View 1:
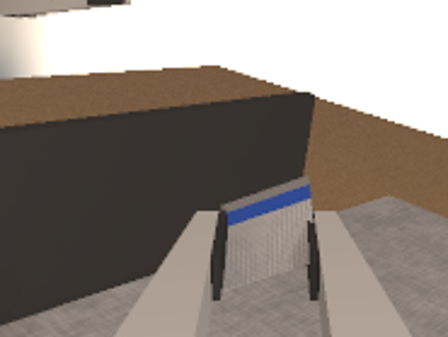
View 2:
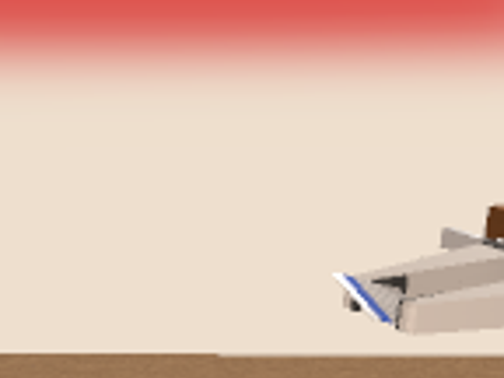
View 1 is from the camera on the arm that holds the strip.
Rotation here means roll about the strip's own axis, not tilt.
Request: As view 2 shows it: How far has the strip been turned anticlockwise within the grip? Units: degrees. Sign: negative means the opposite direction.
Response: -22.6
